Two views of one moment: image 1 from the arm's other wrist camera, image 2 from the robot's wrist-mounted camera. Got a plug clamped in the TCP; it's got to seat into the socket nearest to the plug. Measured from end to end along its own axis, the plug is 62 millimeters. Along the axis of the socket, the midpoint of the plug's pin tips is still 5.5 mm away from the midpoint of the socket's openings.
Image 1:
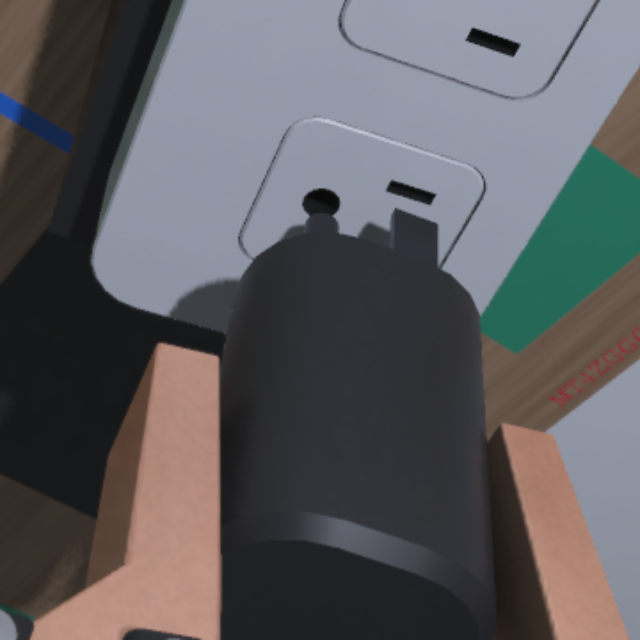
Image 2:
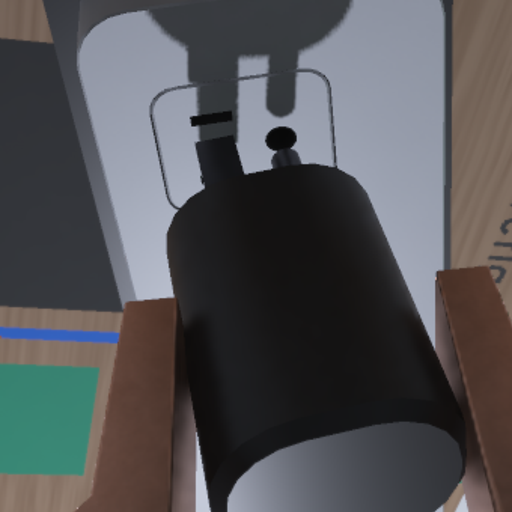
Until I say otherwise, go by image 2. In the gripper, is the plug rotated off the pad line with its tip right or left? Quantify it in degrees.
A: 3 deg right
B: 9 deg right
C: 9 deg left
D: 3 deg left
C

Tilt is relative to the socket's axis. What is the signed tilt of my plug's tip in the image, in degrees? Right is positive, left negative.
-5°

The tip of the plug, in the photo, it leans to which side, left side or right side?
left

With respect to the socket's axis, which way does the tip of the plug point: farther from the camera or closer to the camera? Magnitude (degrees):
0 deg
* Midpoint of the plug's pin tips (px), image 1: (361, 239)
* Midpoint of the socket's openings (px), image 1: (359, 215)
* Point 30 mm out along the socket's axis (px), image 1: (369, 365)
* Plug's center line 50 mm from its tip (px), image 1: (340, 529)
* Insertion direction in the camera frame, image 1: [0.02, -0.57, 0.82]
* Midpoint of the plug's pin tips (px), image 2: (249, 165)
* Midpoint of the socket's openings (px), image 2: (246, 144)
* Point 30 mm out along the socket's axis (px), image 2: (266, 272)
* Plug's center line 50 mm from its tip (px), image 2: (322, 410)
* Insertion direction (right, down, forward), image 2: [-0.10, -0.57, 0.81]
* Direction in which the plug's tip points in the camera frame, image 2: [-0.19, -0.55, 0.81]
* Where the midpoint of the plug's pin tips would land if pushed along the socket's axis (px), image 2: (246, 144)
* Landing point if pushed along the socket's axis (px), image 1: (360, 215)
